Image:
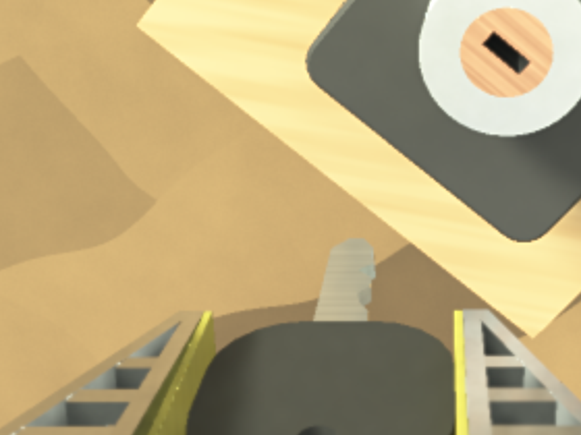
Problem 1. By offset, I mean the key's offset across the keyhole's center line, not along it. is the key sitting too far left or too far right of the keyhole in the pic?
too far left

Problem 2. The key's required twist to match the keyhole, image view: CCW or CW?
CW

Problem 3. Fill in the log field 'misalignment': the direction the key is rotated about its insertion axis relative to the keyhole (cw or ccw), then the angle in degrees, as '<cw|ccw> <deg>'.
ccw 40

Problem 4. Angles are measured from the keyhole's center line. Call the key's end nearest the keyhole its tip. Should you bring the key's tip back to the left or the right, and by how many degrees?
The right, 3°

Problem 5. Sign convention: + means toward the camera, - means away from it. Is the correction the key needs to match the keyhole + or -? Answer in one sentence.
The correction is +.
